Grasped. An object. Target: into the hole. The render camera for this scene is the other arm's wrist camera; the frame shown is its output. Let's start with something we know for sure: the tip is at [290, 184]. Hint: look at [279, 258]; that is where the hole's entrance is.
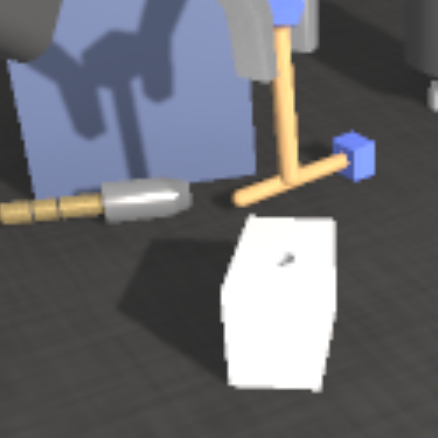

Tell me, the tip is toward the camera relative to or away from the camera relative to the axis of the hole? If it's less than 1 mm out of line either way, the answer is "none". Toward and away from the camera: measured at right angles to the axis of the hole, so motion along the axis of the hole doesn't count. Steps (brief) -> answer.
Tip at [290, 184], hole at [279, 258]
Gap along the axis ≈ 4.7 mm
Pushed straight in, it lands at [291, 200]
Its miss has a component of 57.2 px away from the camera
Scale that way ≈ 1.89 px/mm
Offset = 57.2 / 1.89 = 30.3 mm
Final answer: Away
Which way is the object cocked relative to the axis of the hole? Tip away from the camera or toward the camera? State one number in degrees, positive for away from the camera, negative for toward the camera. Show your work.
If it were straight, the object would be seen about 64° from end-on
It's seen about 61° from end-on
Its top leans 64 - 61 = 3° toward the camera, so its tip points away from the camera
Final answer: 3
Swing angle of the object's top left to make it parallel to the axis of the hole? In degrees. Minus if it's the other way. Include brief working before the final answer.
Tip at [290, 184]
30 mm back along its center line: [281, 75]
If it were straight, that would be at [284, 73]
The difference has a component of 3.2 px left
At about 4.11 px/mm, that's 3.2 / 4.11 = 0.8 mm
Its top leans asin(0.8 / 30) = 2° that way, so its tip points right
Final answer: -2
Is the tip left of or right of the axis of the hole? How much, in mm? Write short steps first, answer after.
Tip at [290, 184], hole at [279, 258]
Gap along the axis ≈ 4.7 mm
Pushed straight in, it lands at [291, 200]
Its miss has a component of 14.1 px right
Scale that way ≈ 3.99 px/mm
Offset = 14.1 / 3.99 = 3.5 mm
Final answer: Right, 3.5 mm
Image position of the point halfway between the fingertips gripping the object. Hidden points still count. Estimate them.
[278, 60]
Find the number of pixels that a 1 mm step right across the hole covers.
4.2
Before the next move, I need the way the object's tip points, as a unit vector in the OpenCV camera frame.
[-0.01, 0.79, 0.61]
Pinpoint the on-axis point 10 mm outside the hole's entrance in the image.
[277, 221]
